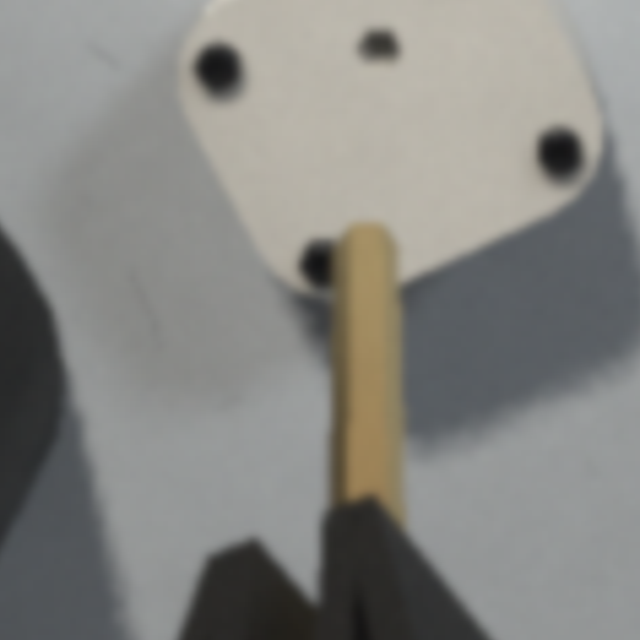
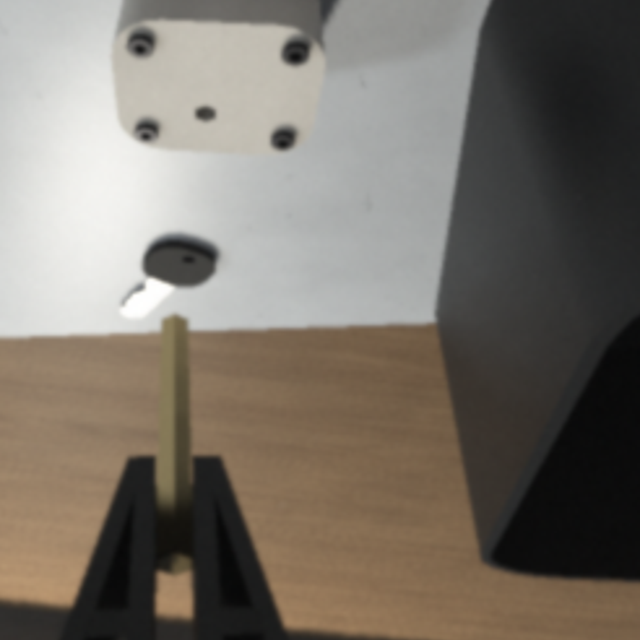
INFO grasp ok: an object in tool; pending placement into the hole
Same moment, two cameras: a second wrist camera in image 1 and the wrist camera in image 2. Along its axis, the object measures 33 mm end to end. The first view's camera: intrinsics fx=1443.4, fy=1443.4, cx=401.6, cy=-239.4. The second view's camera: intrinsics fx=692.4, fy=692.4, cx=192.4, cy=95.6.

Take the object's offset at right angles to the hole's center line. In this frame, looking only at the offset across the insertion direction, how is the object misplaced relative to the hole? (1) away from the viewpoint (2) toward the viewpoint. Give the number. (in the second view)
2

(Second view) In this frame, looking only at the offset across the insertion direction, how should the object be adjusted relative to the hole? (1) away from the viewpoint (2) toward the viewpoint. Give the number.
1

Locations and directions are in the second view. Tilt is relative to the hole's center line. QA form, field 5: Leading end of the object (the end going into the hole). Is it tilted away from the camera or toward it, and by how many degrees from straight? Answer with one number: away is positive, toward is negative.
20°

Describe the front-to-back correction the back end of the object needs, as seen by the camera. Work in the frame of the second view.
Leaning away from the camera

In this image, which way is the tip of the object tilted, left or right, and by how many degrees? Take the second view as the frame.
Left, 4 degrees

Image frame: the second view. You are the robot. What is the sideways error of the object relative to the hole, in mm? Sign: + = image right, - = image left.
-2.2 mm
